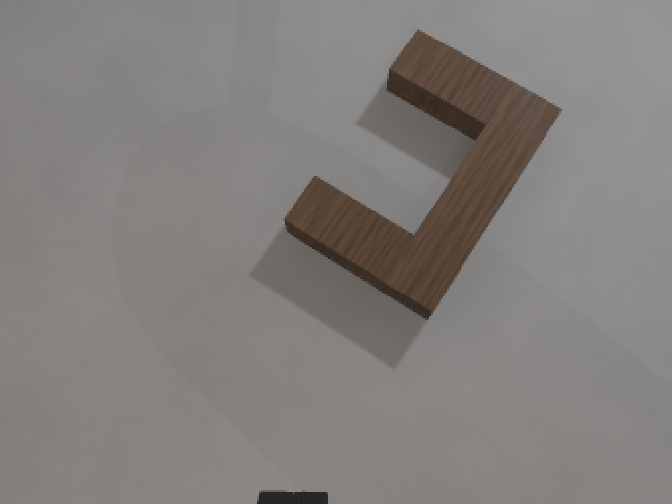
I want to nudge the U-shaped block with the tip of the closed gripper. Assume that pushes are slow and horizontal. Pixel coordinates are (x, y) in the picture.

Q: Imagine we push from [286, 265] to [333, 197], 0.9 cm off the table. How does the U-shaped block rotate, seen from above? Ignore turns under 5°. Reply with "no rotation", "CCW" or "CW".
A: CW
